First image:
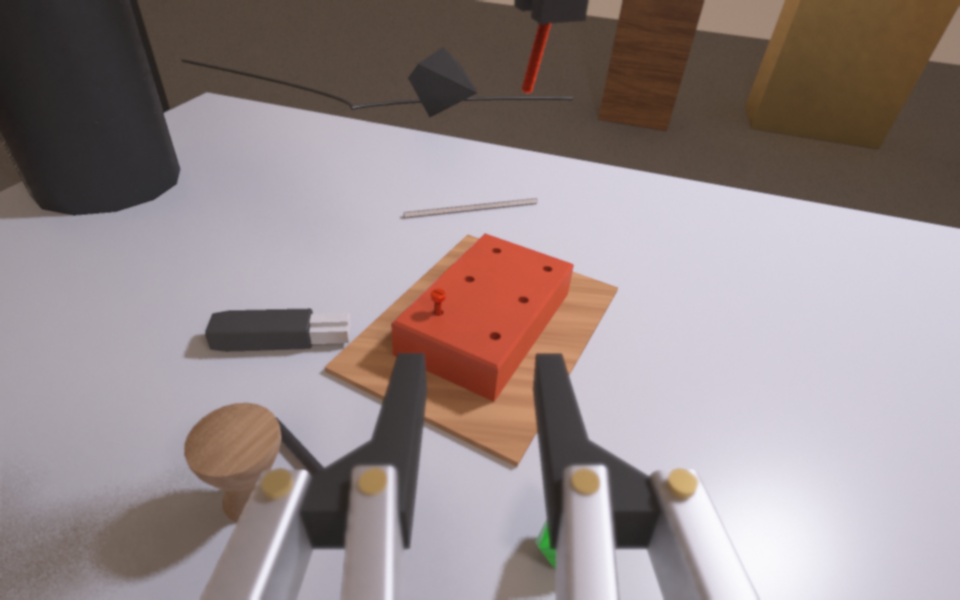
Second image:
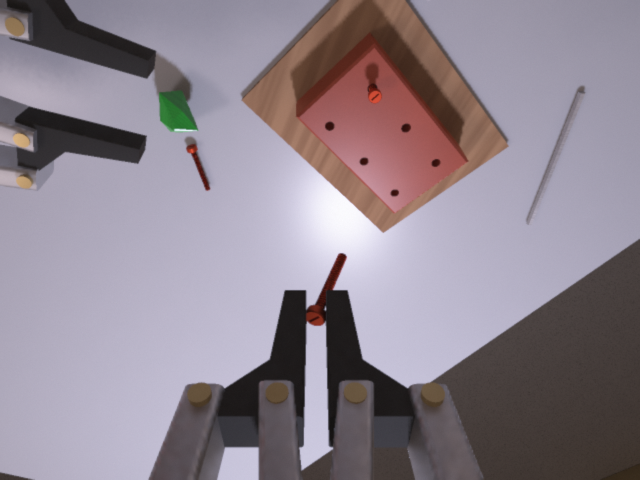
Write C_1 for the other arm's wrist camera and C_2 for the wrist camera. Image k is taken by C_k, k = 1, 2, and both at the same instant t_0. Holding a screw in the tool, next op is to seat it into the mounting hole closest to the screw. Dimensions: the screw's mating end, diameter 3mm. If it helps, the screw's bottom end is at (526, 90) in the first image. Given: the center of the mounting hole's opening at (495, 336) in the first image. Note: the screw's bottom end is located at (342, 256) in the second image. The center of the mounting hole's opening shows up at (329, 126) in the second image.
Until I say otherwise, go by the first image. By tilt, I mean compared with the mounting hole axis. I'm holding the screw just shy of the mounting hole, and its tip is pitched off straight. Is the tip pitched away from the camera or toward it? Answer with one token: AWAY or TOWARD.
AWAY

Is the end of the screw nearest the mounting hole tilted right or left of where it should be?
left

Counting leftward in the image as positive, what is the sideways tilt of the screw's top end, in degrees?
-8°
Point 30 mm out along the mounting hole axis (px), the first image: (502, 271)
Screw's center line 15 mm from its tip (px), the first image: (540, 38)
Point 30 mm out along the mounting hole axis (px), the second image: (333, 157)
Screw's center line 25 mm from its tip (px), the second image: (316, 314)
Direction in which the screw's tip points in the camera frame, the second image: [0.32, -0.60, 0.74]
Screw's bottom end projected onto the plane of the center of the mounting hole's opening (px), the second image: (329, 128)
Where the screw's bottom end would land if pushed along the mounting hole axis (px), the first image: (498, 335)
